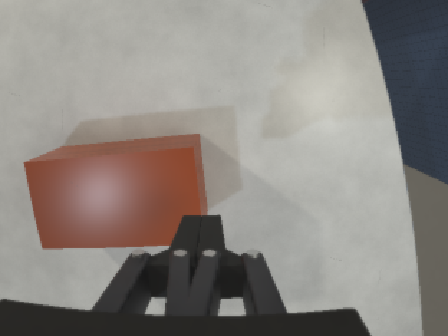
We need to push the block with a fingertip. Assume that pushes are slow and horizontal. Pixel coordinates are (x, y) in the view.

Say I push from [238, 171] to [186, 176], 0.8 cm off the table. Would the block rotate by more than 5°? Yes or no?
No
